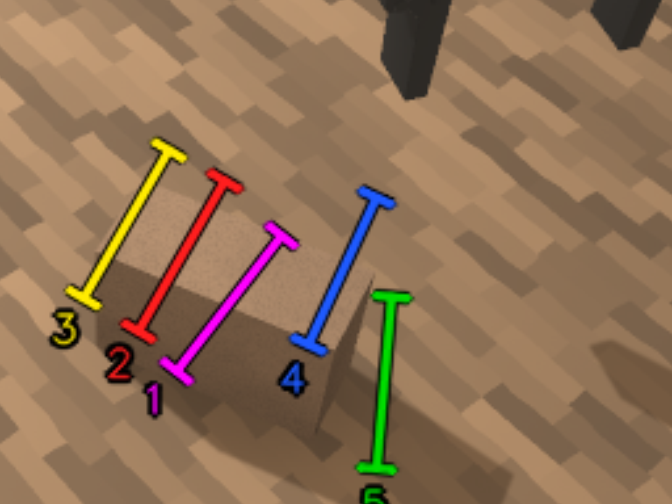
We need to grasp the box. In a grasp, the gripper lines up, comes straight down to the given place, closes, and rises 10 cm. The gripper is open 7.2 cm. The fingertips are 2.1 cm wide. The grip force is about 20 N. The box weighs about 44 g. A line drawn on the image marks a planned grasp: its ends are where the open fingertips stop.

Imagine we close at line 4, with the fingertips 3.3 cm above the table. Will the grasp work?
No
